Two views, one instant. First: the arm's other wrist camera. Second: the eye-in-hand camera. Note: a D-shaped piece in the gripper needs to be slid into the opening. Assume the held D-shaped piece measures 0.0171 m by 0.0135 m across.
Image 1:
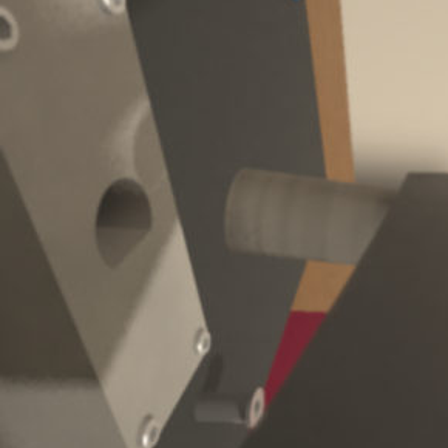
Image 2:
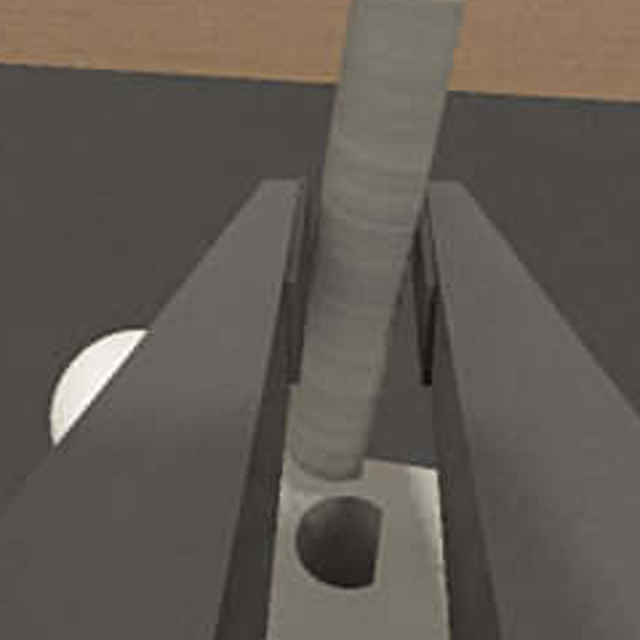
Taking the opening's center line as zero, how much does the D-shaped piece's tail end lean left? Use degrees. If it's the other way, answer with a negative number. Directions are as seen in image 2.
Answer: -5
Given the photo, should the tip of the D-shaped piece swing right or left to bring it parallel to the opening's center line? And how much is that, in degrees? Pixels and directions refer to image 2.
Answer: 5 degrees right
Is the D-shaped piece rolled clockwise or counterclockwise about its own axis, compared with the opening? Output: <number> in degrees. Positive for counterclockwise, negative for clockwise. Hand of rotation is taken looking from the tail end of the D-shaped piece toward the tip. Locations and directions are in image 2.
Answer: 7
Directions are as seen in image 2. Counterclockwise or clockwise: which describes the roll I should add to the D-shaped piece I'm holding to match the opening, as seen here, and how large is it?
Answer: Clockwise, 7°.
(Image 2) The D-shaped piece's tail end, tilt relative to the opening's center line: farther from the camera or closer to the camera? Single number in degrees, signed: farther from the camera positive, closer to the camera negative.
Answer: 0
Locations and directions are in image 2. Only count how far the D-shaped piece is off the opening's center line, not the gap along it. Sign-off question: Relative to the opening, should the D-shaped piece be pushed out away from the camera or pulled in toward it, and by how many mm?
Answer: In toward the camera, 1.7 mm
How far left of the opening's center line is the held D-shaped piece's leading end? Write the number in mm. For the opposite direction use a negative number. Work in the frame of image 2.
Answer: 3.9
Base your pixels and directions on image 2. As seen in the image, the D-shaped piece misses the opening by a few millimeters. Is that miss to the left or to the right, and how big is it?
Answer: To the left, 3.9 mm
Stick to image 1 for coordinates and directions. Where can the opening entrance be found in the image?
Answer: x=126, y=224
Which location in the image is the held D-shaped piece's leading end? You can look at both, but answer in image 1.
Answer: x=240, y=210
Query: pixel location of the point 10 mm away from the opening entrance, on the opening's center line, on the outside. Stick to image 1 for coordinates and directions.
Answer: x=178, y=227
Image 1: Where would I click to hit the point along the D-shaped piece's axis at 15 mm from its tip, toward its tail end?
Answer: x=317, y=220
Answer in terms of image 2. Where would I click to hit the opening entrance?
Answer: x=346, y=540
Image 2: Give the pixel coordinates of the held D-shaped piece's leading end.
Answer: x=332, y=440
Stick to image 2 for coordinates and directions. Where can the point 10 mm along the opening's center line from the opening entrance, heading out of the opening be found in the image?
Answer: x=350, y=500
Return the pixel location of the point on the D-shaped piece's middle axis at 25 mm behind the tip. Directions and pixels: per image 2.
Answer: x=355, y=325
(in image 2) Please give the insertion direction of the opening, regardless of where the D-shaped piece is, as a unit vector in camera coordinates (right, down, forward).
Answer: [-0.06, 0.90, 0.43]
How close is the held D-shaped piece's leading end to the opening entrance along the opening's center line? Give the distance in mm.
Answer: 22.2 mm
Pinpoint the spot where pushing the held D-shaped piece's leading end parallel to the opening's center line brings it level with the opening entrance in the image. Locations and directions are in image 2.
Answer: x=326, y=529
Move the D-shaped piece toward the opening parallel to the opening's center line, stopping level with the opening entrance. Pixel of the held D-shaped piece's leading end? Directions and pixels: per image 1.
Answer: x=124, y=204
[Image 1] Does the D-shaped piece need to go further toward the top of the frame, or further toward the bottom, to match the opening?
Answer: Further toward the bottom
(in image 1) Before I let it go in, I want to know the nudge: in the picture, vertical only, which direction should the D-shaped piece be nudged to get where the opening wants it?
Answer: Down
